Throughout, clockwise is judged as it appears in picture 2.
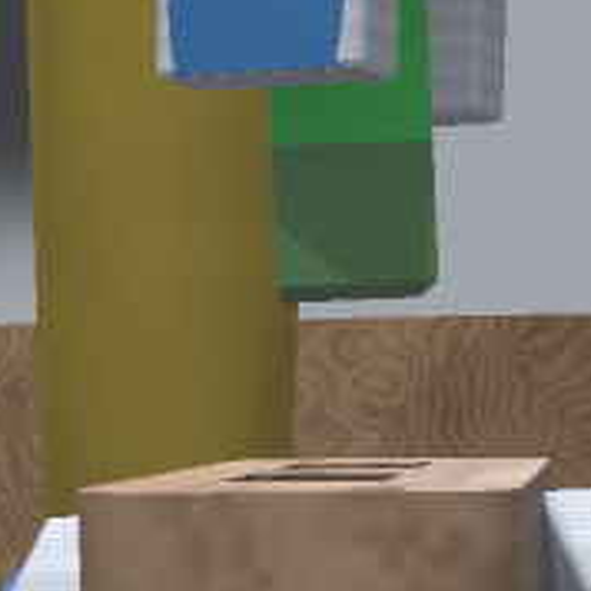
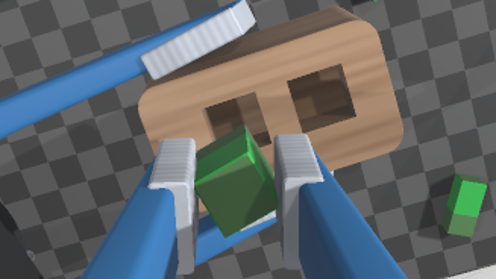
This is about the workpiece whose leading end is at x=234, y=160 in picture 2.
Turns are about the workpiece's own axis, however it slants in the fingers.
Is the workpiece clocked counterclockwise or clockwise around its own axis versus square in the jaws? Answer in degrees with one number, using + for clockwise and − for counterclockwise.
-29
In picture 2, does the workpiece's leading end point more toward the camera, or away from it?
away
